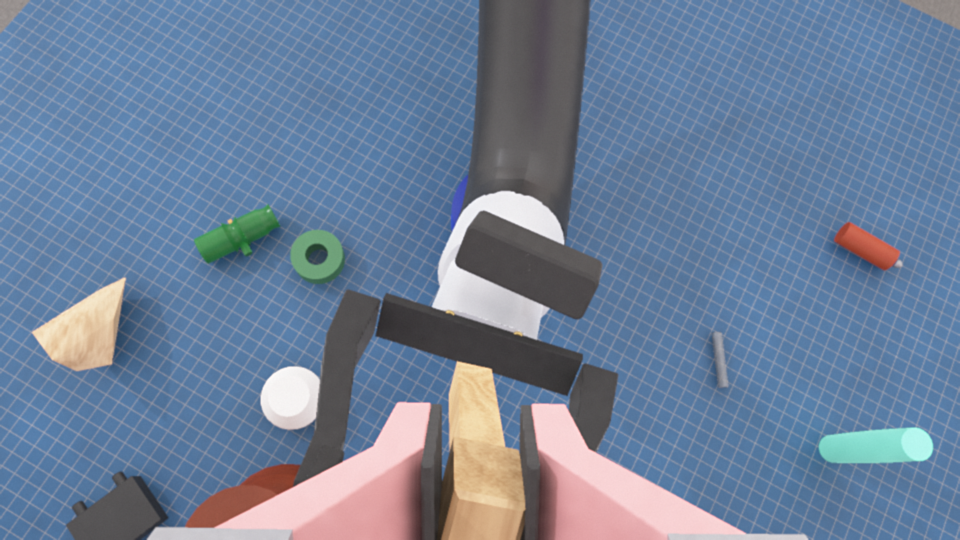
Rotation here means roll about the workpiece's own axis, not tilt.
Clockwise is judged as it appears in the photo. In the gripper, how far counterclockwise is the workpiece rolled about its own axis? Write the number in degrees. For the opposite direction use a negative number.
-13
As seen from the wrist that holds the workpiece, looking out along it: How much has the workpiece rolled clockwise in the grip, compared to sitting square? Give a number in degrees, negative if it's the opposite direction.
13
